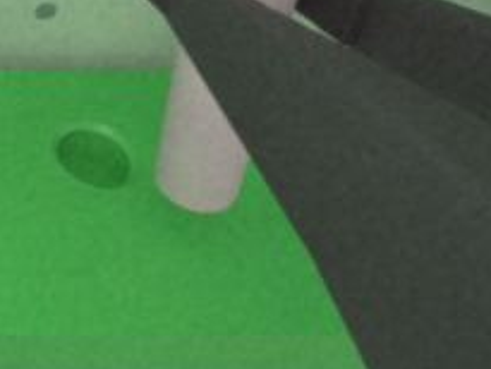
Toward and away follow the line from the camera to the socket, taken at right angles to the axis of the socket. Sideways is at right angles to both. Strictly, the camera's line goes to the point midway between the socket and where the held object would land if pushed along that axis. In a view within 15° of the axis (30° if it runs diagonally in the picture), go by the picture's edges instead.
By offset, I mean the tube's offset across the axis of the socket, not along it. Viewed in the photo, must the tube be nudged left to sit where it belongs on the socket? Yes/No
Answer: Yes
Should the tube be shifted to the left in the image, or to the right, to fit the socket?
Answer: It should be shifted to the left.
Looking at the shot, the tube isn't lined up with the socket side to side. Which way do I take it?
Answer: Left
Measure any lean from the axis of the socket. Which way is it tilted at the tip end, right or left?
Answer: right
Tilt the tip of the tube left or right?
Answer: Left
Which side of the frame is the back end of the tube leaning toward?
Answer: Left
